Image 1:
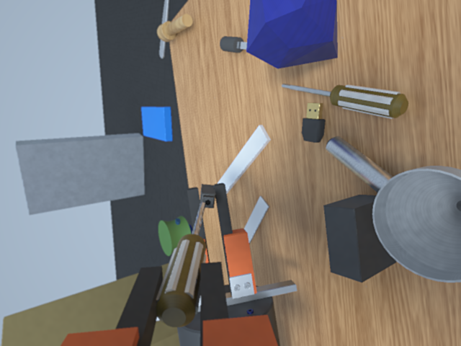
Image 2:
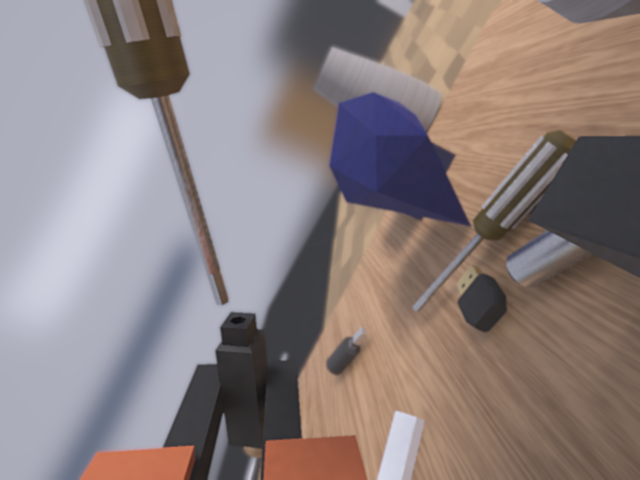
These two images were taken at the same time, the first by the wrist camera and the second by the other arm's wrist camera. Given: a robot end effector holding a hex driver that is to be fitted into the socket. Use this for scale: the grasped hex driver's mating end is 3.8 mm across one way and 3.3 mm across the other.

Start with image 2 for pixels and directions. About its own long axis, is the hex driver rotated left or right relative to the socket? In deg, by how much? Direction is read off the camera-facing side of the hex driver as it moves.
Hard to tell from this view: somewhere between 6° right and 38° right. A closer look or another angle would help.

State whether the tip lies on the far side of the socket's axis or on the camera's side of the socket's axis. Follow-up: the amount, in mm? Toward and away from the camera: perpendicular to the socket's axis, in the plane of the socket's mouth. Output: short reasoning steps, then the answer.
Image 2: tip at (223, 302), socket at (238, 319)
Image 1: tip at (202, 204), socket at (208, 202)
Let g be the gap along the axis, d the offset away from image 2's camera, and s the offset to the right in image 2
s ≈ -3.4 mm
In image 2 it looks 5.2 mm out along the axis: 0.86 g + 0.51 d + 0.01 s = 5.2
In image 1 it looks 1.0 mm out along the axis: 0.26 g - 0.94 d - 0.23 s = 1.0
Solving: g = 5.3 mm, d = 1.2 mm
Final answer: Far side, 1.2 mm

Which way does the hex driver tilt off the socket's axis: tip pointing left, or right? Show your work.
Tip at (223, 302)
50 mm back along its center line: (163, 108)
If it were straight, that would be at (197, 103)
The difference has a component of 33.4 px left
At about 4.87 px/mm, that's 33.4 / 4.87 = 6.9 mm
Its rear end leans asin(6.9 / 50) = 8° that way, so its tip points right
Final answer: Right

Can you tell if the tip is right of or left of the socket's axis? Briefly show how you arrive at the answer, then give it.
Tip at (223, 302), socket at (238, 319)
Gap along the axis ≈ 5.3 mm
Pushed straight in, it lands at (225, 319)
Its miss has a component of 12.9 px left
Scale that way ≈ 3.82 px/mm
Offset = 12.9 / 3.82 = 3.4 mm
Final answer: Left

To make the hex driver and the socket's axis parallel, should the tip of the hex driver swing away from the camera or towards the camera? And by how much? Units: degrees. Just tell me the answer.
Towards, 5°

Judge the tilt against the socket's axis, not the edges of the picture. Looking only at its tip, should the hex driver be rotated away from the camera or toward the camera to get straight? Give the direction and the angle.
Toward the camera, 5°
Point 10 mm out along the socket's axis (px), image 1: (208, 206)
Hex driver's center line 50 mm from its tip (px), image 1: (193, 241)
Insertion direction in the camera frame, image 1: [-0.10, -0.15, 0.98]
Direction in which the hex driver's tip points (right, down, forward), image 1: [0.01, -0.28, 0.96]
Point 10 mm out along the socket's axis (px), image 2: (234, 286)
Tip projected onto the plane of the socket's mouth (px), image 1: (202, 202)
